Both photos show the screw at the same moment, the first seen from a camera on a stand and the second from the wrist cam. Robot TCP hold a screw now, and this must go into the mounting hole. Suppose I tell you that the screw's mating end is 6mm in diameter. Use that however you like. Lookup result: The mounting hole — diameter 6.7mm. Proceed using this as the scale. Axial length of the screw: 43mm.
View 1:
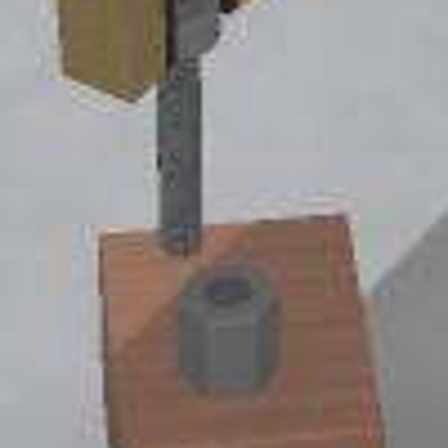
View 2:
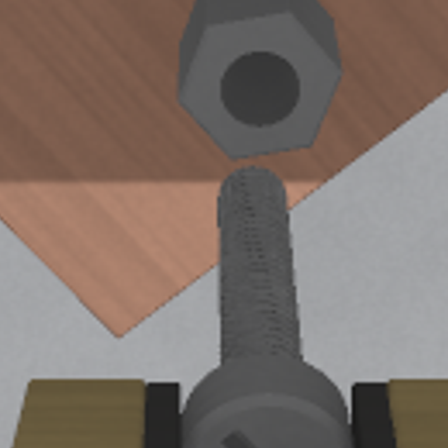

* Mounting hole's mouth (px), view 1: [227, 291]
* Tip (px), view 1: [181, 246]
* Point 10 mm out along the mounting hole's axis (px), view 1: [227, 236]
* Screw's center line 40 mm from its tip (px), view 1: [177, 17]
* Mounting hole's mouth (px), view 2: [260, 89]
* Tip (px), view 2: [252, 196]
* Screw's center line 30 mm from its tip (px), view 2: [262, 373]
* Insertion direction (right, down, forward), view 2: [0.00, -0.48, 0.88]
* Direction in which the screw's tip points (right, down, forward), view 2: [0.00, -0.48, 0.88]
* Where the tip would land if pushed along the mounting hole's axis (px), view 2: [251, 177]
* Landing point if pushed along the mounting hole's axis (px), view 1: [181, 267]
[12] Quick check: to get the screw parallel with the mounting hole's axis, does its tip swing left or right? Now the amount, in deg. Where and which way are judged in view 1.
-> 0.0°
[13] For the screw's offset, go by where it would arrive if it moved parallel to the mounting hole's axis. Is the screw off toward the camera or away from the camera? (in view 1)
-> away from the camera
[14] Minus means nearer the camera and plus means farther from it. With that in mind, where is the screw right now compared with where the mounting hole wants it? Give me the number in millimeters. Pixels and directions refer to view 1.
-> +5.2 mm
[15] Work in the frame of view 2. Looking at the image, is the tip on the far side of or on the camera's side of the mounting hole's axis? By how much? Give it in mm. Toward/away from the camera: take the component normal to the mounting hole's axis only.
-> Far side, 8.0 mm
